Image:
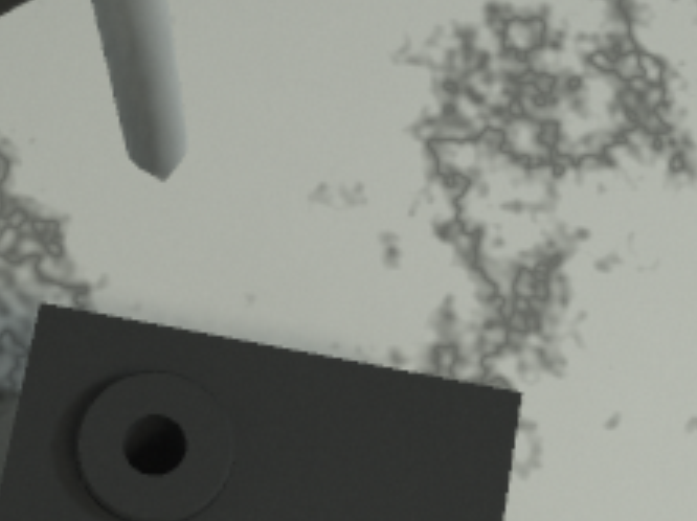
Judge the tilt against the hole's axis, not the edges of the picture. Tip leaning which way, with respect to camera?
Away from the camera.
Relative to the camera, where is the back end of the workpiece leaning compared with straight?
Toward the camera
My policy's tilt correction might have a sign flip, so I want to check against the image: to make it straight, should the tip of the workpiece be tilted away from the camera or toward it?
The tip should be tilted toward the camera.
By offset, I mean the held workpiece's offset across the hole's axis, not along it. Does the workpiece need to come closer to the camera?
Yes.
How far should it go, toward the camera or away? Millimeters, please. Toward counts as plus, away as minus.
+19.0 mm
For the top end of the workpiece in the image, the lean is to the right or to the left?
left
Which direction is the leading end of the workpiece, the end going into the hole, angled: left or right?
right
